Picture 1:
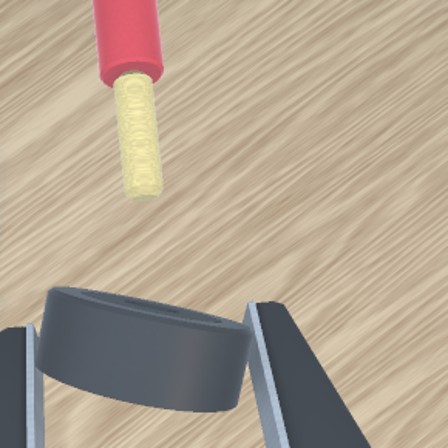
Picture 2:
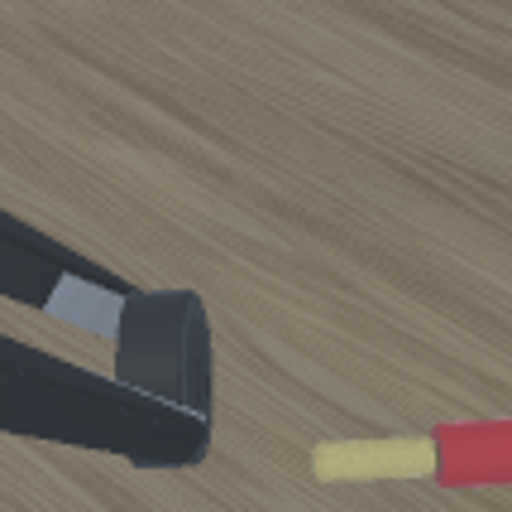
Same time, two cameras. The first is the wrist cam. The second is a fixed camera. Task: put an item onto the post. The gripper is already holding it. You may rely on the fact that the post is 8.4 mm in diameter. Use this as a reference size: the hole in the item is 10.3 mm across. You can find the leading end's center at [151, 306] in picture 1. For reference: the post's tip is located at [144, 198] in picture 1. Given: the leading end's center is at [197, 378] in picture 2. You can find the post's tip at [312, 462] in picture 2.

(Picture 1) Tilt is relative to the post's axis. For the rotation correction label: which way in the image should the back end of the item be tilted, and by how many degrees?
Right, 17.6°
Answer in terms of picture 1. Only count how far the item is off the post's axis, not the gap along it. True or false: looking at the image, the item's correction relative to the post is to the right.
True
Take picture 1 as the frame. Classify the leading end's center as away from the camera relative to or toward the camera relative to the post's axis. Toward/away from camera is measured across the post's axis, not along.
Toward
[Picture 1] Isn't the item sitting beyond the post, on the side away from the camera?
No
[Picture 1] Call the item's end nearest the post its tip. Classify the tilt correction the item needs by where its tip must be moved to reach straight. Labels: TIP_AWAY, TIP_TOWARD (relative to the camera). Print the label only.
TIP_AWAY
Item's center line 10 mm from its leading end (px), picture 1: [140, 361]
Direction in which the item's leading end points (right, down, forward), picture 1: [0.20, -0.97, -0.10]
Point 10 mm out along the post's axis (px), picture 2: [266, 465]
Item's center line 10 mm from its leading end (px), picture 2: [150, 379]
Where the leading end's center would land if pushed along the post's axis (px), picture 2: [315, 372]
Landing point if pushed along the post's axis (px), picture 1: [137, 167]
